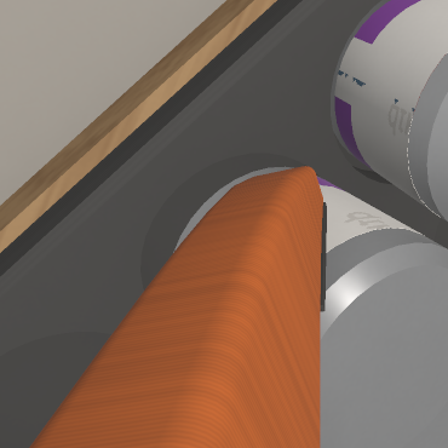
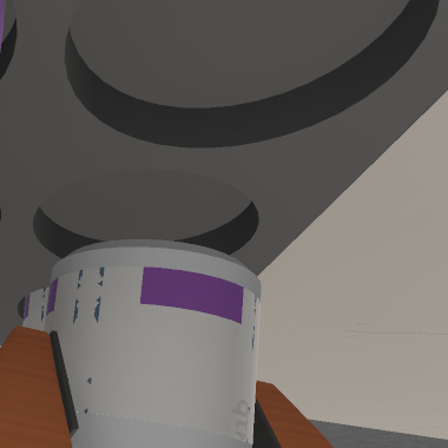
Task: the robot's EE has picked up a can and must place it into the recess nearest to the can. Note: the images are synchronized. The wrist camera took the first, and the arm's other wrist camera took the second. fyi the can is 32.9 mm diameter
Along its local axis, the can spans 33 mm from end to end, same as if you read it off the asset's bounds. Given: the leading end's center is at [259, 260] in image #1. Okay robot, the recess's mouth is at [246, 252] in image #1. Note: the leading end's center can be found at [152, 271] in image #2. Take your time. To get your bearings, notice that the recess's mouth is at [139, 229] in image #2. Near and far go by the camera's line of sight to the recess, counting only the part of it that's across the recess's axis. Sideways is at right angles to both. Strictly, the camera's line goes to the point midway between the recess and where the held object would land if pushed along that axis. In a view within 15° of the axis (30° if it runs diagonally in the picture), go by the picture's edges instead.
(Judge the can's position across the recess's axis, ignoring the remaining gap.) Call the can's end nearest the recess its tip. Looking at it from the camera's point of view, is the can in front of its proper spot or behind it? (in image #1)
front
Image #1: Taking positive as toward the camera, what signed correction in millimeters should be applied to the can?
-2.5 mm
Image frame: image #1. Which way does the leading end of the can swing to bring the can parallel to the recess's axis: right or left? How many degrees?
Right, 7°
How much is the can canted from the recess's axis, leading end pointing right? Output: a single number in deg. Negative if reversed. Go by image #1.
-7
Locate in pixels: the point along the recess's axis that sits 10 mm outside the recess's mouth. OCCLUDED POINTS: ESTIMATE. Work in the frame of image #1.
[269, 281]
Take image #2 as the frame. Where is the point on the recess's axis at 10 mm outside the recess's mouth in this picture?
[138, 282]
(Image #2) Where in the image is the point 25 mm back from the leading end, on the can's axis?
[137, 419]
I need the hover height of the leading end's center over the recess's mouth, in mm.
7.2 mm
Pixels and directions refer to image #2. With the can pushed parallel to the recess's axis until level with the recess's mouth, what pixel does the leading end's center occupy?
[152, 233]
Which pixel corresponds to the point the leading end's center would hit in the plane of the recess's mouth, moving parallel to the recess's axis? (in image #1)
[242, 240]
